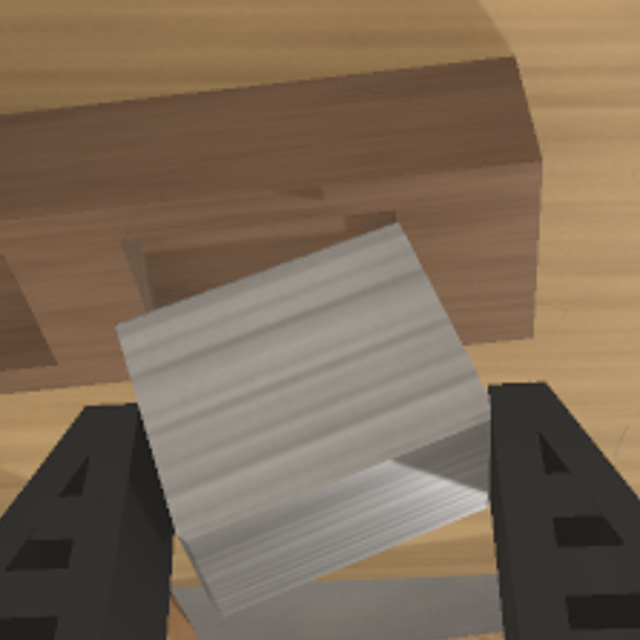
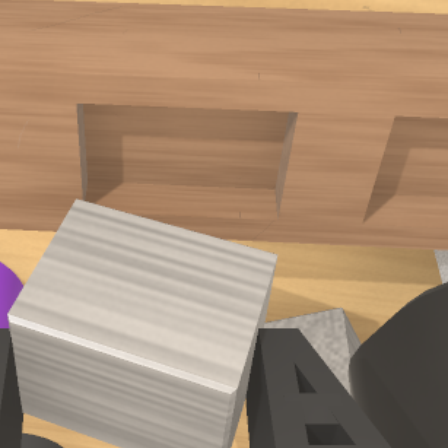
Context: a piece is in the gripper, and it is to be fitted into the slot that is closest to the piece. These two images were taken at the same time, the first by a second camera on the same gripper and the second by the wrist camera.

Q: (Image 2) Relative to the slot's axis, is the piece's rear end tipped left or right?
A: left

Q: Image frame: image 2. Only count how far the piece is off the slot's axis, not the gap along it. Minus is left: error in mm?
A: -1 mm

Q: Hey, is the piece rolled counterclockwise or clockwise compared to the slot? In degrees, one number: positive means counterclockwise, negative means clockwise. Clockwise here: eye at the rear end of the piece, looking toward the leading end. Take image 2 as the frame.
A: 0

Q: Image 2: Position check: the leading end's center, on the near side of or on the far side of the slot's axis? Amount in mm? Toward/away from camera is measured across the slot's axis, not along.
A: far side, 10 mm

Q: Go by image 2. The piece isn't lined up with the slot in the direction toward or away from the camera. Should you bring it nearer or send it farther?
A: Nearer

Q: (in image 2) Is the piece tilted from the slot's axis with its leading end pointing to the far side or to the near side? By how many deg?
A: far side, 5°

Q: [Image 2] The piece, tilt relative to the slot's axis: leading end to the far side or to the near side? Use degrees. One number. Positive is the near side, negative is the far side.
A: -5
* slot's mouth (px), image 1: (270, 286)
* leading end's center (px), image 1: (271, 324)
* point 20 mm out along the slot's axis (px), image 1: (276, 452)
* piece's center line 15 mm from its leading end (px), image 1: (325, 460)
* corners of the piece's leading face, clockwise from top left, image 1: (121, 321), (391, 223), (398, 326), (162, 416)
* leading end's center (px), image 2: (171, 274)
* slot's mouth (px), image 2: (183, 165)
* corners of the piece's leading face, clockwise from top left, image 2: (81, 200), (274, 253), (257, 344), (85, 291)
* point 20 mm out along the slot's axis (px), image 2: (180, 285)
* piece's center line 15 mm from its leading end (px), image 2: (133, 362)
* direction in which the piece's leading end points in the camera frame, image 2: [0.35, -0.60, 0.72]
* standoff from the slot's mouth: 11 mm
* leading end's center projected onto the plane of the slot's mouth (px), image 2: (173, 209)
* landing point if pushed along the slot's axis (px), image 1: (268, 232)
